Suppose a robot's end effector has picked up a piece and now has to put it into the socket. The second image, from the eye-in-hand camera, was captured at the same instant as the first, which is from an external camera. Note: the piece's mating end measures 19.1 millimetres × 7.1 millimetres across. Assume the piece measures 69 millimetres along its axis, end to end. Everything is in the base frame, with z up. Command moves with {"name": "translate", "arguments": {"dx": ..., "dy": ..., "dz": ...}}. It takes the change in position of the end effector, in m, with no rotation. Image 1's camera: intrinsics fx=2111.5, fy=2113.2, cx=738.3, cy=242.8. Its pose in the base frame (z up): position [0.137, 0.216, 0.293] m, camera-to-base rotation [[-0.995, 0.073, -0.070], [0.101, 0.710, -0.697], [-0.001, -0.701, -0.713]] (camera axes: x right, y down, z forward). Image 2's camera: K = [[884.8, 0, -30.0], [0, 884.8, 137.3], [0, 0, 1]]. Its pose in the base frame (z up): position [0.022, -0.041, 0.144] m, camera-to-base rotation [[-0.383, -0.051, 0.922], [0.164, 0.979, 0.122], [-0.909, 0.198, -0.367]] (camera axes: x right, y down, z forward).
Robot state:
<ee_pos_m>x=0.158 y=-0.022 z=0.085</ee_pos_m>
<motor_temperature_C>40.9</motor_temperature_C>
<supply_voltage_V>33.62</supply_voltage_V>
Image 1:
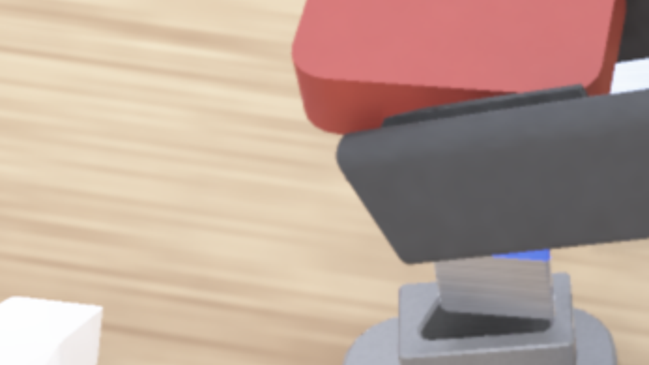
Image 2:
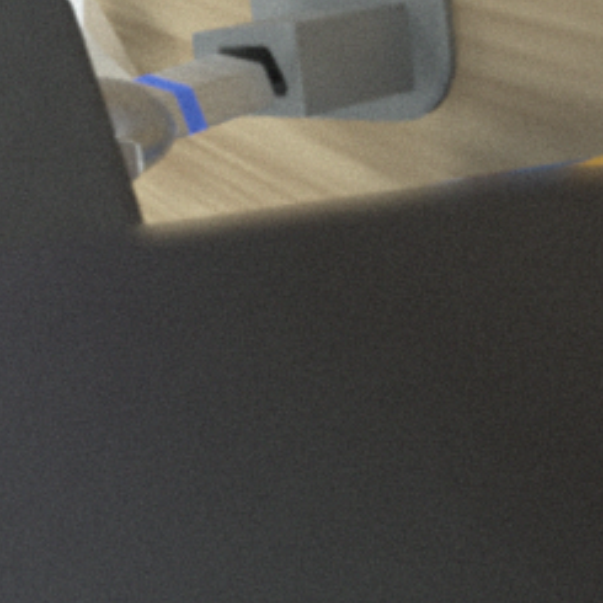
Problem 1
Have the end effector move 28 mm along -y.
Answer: {"name": "translate", "arguments": {"dx": 0.000, "dy": -0.028, "dz": 0.000}}
